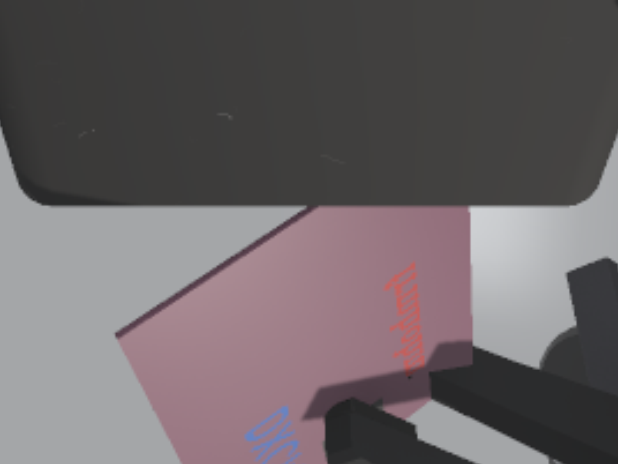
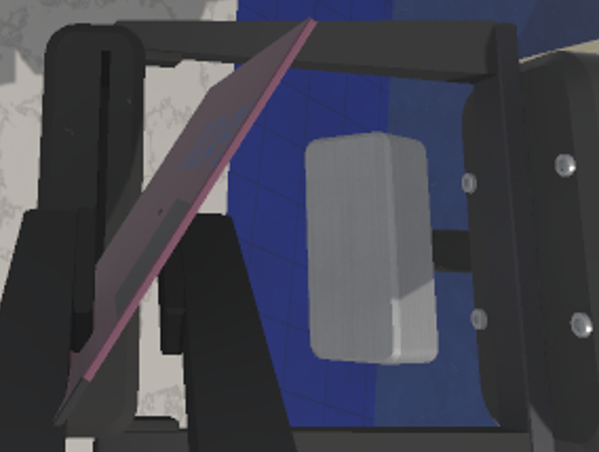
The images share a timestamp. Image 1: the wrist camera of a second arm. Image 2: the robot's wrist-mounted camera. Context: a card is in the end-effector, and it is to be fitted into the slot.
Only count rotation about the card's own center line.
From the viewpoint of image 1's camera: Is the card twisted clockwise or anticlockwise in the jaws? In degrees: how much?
32° anticlockwise
